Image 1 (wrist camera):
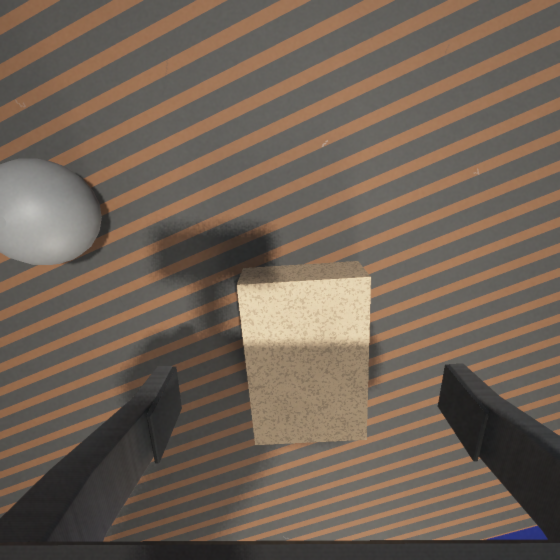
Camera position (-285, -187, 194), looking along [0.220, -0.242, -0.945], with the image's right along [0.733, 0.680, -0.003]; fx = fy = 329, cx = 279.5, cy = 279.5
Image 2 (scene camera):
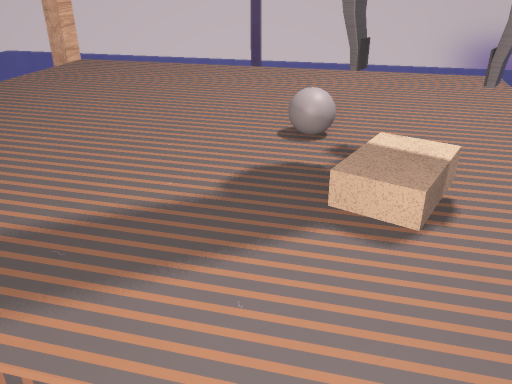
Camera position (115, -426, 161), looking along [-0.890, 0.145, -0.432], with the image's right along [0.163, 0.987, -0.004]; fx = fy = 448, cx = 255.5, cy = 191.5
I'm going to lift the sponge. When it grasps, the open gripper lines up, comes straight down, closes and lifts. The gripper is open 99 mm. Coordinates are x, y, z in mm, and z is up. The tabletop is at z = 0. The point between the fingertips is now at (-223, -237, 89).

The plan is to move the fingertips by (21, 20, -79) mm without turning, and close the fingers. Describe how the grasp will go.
A finger hits the sponge on the way in.
